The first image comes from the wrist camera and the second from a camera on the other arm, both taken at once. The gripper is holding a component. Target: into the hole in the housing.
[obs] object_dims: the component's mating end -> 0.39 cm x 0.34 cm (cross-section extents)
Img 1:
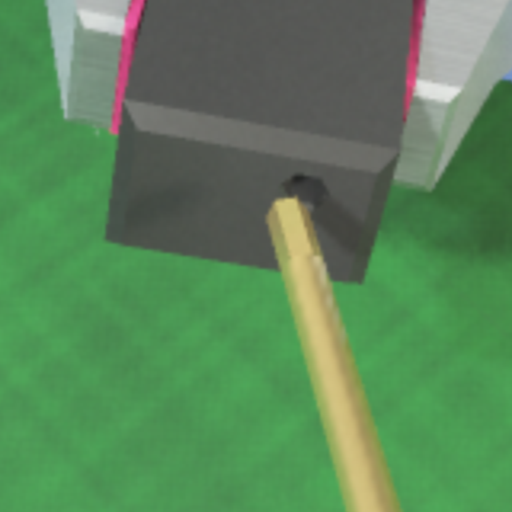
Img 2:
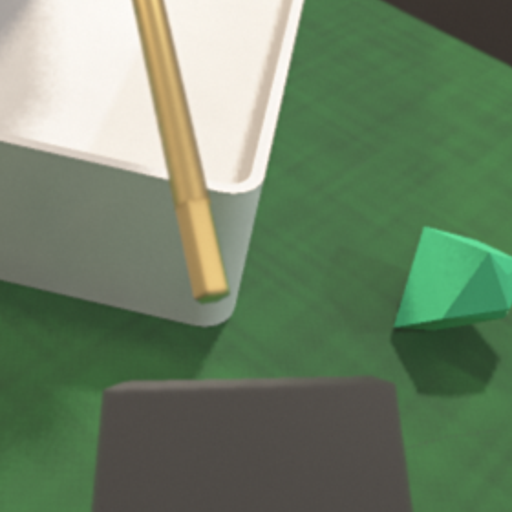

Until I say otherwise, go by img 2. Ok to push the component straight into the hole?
No. Tilt the component's back end 13° right and 16° away from the camera, pivoting on its tip. Twist it 15° clockwise, as seen from its back end. Shift the component 1 mm left and 5 mm away from the camera. Then guide it straight in.

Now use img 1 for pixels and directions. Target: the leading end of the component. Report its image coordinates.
(286, 212)

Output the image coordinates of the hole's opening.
(304, 192)

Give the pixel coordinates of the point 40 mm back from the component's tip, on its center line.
(369, 494)

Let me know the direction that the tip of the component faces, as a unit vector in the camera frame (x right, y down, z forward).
[-0.29, -0.50, 0.82]

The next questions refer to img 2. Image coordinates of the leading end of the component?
(213, 298)

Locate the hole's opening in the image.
(196, 403)

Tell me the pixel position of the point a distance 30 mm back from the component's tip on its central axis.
(158, 47)

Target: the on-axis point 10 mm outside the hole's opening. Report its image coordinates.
(198, 313)

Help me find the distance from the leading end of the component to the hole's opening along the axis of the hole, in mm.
8 mm

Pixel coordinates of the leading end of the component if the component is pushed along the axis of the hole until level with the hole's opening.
(212, 374)

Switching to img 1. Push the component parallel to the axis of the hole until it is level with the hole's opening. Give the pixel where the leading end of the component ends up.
(295, 151)
